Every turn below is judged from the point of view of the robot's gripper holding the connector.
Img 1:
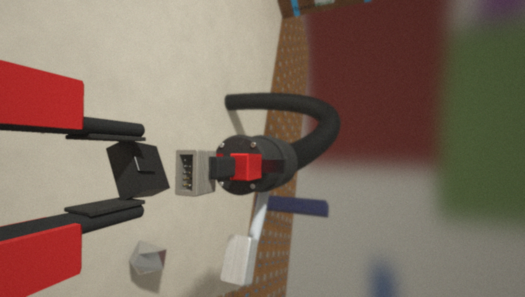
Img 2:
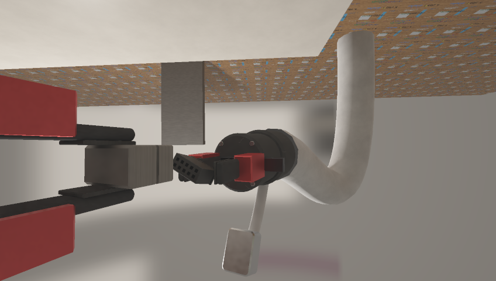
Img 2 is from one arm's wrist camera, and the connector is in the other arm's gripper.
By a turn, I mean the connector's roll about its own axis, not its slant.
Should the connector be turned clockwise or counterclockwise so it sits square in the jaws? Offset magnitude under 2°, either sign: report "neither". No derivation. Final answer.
clockwise
